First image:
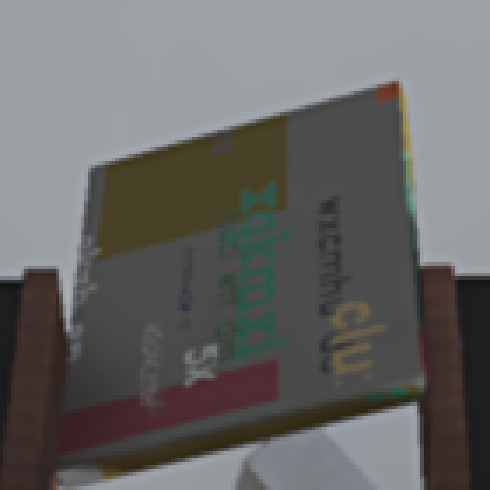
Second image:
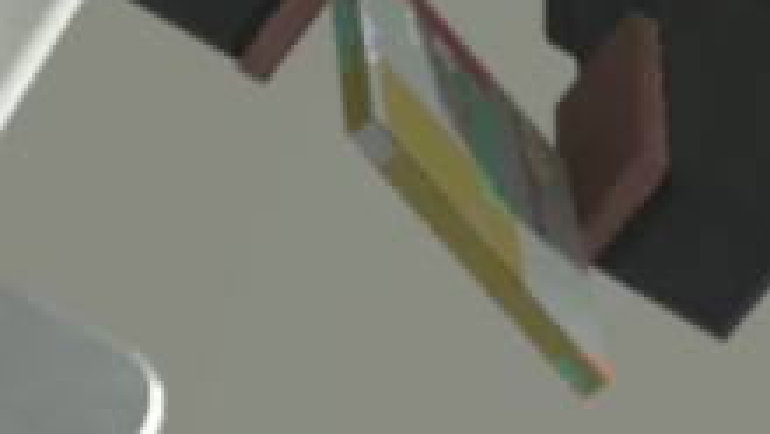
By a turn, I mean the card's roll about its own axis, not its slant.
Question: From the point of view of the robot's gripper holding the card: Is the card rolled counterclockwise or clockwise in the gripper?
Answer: counterclockwise
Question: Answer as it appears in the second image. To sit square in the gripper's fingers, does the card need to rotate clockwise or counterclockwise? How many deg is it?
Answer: 18.5° counterclockwise
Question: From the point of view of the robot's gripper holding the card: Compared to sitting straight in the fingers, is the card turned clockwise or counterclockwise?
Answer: counterclockwise
